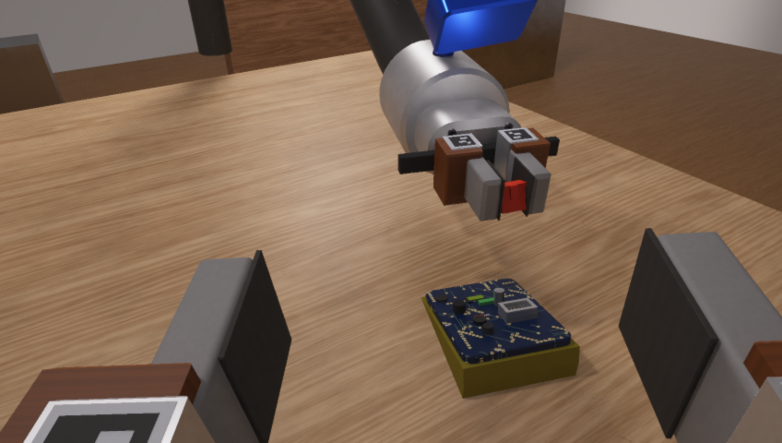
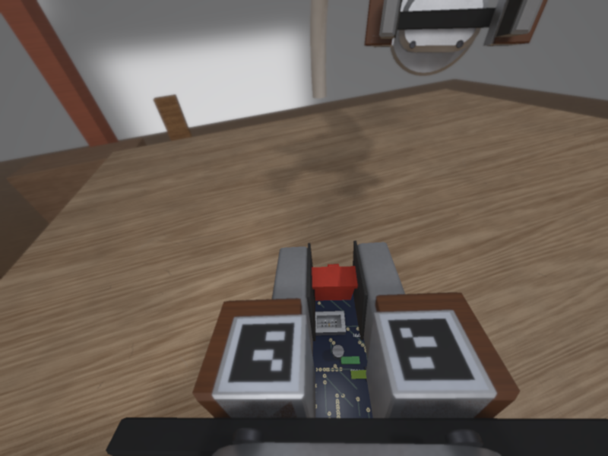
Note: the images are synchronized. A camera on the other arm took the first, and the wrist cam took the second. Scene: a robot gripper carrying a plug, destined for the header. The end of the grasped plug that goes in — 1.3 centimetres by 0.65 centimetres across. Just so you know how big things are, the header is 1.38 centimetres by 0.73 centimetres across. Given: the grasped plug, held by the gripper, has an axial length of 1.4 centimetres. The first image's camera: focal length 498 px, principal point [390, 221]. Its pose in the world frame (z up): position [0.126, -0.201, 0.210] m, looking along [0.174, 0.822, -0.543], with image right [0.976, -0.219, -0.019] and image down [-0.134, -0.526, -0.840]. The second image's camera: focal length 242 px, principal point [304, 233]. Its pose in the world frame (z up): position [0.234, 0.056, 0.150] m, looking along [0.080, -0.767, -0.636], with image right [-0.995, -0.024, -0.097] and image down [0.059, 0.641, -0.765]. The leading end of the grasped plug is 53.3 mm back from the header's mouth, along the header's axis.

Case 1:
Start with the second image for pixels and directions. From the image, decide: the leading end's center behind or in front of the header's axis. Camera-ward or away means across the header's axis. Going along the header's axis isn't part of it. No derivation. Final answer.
In front
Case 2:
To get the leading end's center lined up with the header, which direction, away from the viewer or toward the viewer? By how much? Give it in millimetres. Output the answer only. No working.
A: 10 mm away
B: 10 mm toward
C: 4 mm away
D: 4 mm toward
C
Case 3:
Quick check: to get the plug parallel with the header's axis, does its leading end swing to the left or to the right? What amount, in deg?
Right, 3°
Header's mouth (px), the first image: [517, 305]
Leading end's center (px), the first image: [511, 210]
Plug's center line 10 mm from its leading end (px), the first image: [510, 191]
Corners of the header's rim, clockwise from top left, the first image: [503, 304], [526, 299], [532, 306], [508, 310]
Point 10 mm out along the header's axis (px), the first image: [517, 288]
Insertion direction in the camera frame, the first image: [0.07, 0.94, 0.33]
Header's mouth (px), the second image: [328, 321]
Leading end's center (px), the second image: [332, 291]
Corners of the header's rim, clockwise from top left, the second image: [316, 315], [340, 314], [341, 327], [317, 328]
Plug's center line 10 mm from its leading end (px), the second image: [333, 281]
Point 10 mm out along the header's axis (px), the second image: [328, 316]
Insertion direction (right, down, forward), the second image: [0.10, 0.59, 0.80]
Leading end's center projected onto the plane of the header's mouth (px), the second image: [332, 329]
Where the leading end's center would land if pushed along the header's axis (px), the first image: [510, 302]
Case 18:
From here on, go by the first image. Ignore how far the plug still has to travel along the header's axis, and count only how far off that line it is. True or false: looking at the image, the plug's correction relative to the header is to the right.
True
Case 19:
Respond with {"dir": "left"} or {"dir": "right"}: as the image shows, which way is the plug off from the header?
{"dir": "left"}
